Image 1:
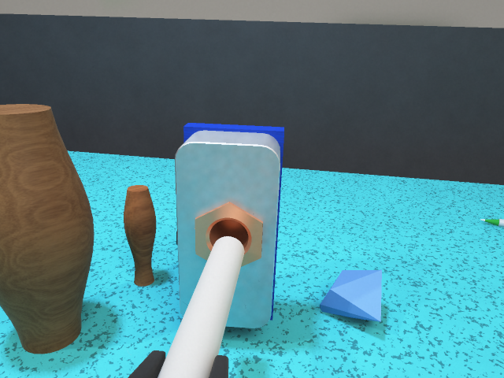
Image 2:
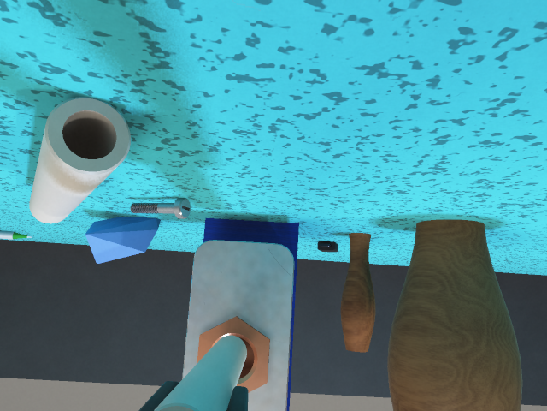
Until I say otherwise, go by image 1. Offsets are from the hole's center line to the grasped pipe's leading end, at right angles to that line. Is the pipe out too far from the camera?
Yes

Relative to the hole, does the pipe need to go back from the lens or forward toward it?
Forward toward the lens, 3.4 mm.

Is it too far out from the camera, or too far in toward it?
Too far out from the camera, 3.4 mm.

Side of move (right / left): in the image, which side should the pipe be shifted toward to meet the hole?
Left

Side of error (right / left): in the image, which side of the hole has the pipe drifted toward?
Right

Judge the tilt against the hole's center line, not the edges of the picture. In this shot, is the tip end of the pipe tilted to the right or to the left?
It's tilted to the right.

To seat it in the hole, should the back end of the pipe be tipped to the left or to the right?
right

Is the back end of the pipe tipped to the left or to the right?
left
